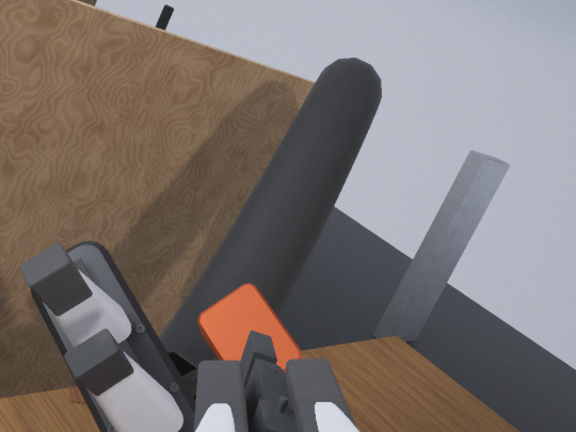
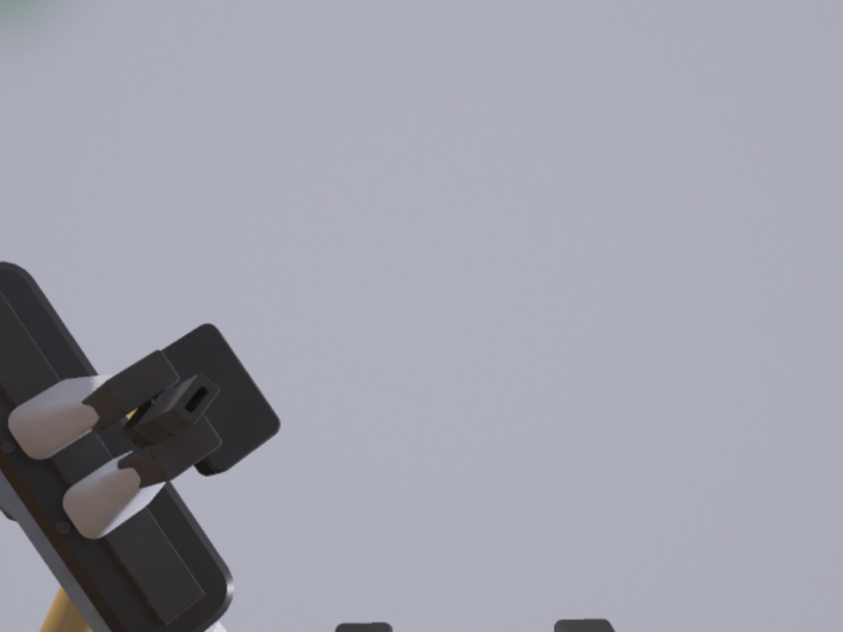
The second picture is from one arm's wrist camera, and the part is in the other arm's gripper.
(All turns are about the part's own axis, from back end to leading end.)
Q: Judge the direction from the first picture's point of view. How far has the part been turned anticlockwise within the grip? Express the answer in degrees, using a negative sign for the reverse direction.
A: -19

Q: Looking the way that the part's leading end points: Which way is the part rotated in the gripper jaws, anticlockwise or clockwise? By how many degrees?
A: Clockwise, 19°

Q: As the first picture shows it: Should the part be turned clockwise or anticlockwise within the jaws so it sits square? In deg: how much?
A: Anticlockwise, 19°
